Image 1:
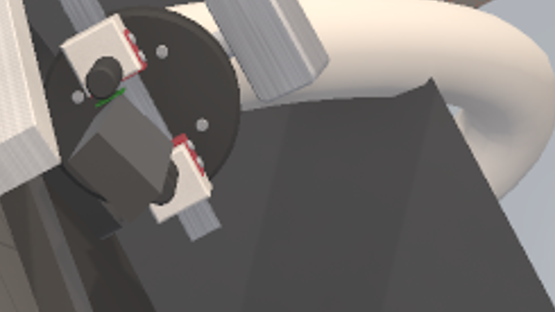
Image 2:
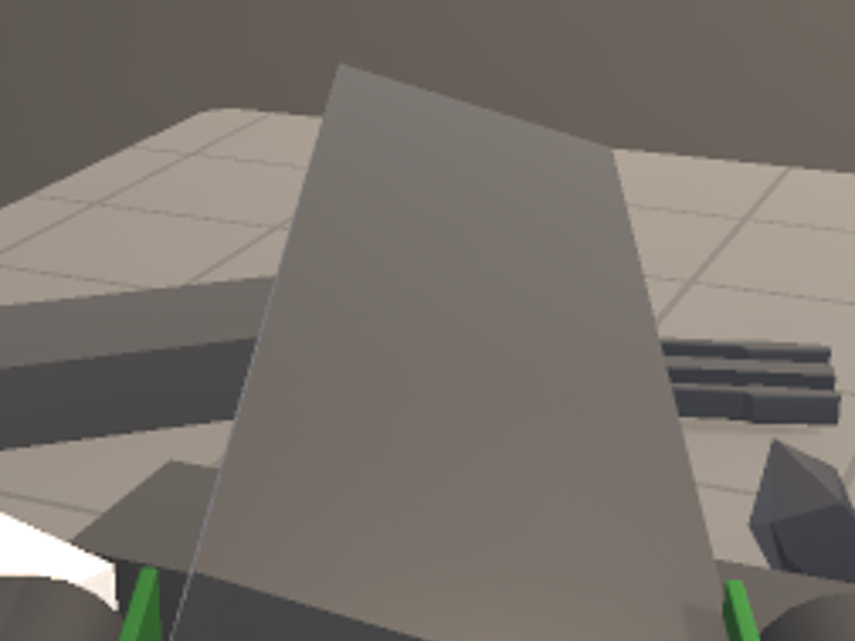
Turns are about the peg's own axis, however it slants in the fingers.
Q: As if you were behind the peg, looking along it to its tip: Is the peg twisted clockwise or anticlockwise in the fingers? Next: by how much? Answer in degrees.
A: Clockwise, 17°
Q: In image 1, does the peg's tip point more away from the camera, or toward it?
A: Toward
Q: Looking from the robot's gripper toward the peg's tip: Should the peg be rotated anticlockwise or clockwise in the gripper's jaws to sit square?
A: Anticlockwise
